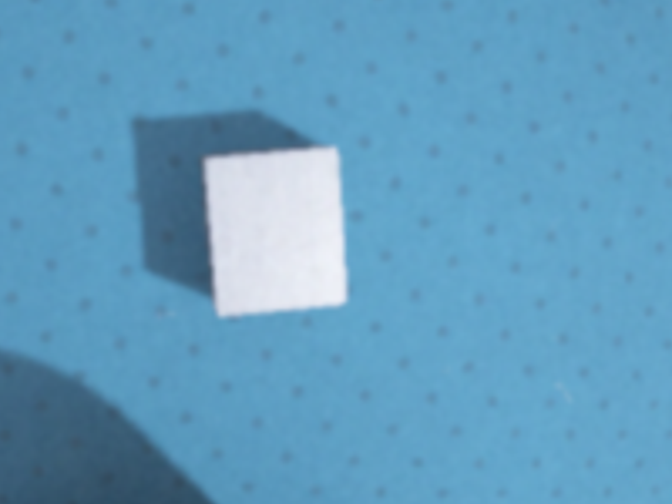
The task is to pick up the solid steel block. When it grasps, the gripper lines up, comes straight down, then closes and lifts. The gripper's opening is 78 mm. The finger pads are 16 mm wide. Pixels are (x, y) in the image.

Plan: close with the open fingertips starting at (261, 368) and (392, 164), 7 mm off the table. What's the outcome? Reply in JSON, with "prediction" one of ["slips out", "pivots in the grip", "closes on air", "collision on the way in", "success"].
{"prediction": "slips out"}
